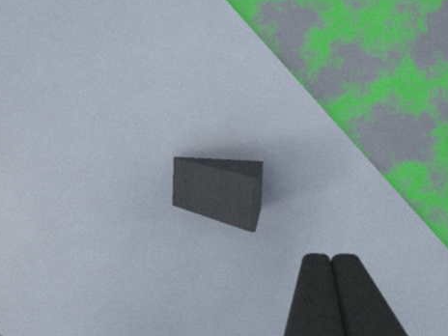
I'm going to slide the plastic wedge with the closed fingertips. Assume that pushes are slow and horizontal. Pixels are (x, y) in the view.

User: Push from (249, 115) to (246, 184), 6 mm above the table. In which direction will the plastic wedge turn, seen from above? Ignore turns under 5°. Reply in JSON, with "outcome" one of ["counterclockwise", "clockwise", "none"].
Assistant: {"outcome": "clockwise"}

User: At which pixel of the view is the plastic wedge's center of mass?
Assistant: (227, 189)

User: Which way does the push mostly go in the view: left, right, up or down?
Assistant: down
